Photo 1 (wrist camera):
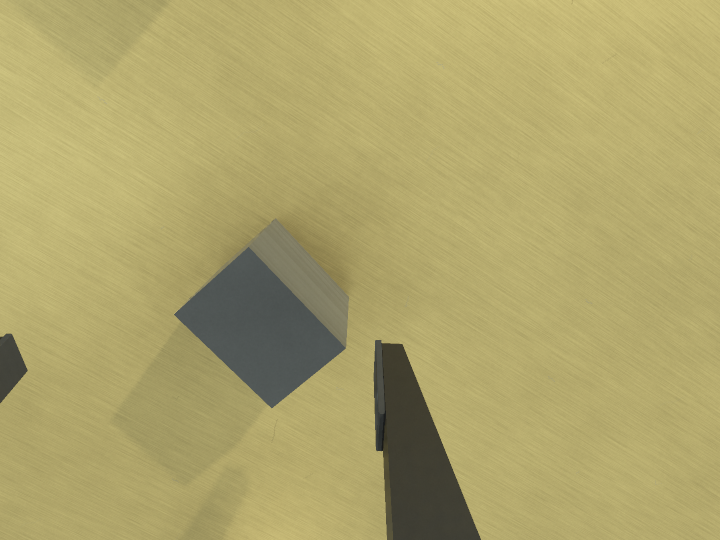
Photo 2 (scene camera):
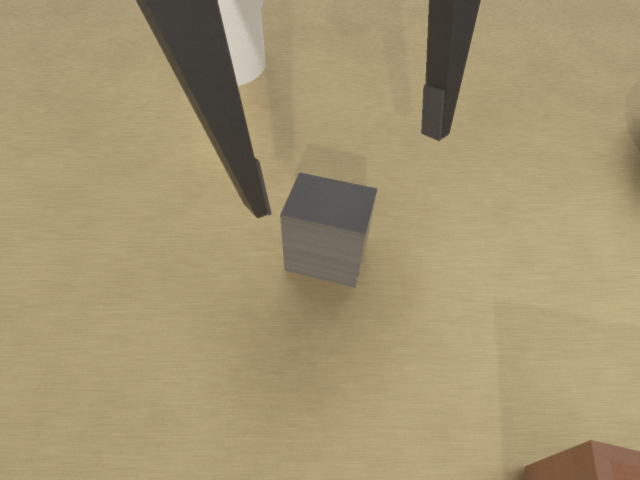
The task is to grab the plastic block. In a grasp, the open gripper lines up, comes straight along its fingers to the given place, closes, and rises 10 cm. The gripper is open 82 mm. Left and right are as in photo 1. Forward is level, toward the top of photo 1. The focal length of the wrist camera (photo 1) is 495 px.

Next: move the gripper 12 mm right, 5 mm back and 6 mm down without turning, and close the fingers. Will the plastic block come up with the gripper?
No.

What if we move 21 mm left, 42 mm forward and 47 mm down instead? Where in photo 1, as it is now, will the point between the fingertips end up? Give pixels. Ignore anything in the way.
(166, 158)

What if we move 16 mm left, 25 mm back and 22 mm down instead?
(175, 399)

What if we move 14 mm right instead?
(260, 354)

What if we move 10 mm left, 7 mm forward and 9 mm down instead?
(166, 313)

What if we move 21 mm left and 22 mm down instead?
(147, 320)
